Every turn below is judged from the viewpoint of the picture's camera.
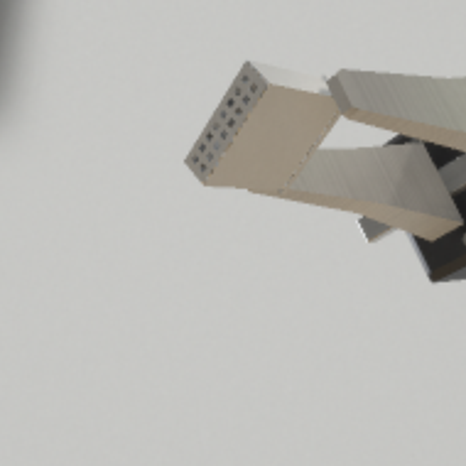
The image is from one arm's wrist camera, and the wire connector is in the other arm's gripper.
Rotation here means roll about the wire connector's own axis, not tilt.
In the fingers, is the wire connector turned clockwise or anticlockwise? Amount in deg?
19° anticlockwise
